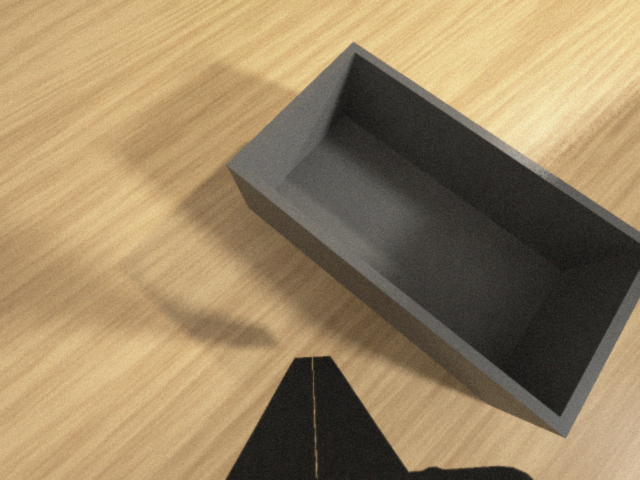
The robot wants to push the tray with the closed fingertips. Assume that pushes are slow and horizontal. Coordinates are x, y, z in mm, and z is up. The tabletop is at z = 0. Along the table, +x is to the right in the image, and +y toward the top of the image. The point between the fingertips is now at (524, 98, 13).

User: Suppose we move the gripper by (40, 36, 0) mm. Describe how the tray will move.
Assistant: It slides, and turns counterclockwise by about 10° (seen from above).

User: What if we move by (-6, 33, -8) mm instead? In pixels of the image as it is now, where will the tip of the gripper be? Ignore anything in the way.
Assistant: (300, 282)

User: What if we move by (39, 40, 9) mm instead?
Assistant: (408, 262)
